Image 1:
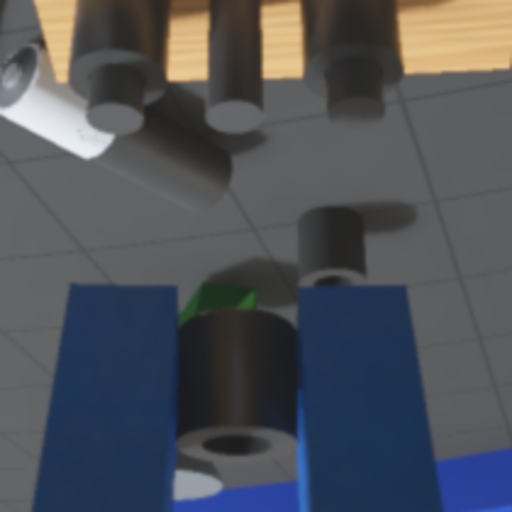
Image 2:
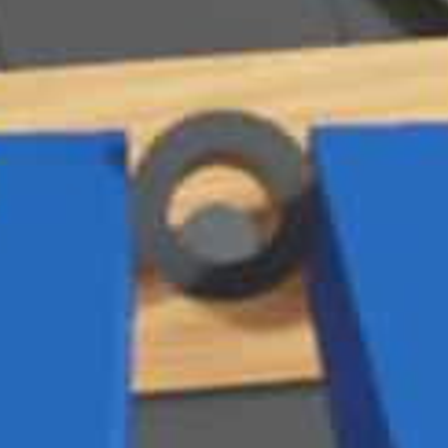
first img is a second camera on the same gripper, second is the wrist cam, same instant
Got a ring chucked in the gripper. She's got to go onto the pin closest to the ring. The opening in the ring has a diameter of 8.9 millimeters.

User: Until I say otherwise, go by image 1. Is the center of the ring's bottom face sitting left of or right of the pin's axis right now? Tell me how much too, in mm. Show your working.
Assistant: Leading end at [237, 330], pin at [234, 117]
Gap along the axis ≈ 33.6 mm
Pushed straight on, it lands at [238, 119]
Its miss has a component of 3.5 px right
Scale that way ≈ 6.86 px/mm
Offset = 3.5 / 6.86 = 0.5 mm
Final answer: 0.5 mm right

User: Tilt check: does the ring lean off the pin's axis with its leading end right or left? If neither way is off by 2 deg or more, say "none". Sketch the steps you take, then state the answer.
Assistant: Leading end at [237, 330]
10 mm back along its center line: [237, 401]
If it were straight, that would be at [237, 401]
The difference has a component of 0.0 px right
At about 7.9 px/mm, that's 0.0 / 7.9 = 0.0 mm
Its back end leans asin(0.0 / 10) = 0° that way
Final answer: none
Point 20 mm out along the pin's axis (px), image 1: [234, 238]
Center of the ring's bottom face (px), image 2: [219, 217]
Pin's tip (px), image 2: [217, 242]
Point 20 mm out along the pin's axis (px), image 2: [221, 232]
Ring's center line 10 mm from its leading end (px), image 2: [222, 210]
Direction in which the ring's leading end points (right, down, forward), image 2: [-0.01, 0.10, 0.99]
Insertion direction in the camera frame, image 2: [-0.01, 0.10, 0.99]
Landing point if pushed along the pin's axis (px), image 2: [212, 237]
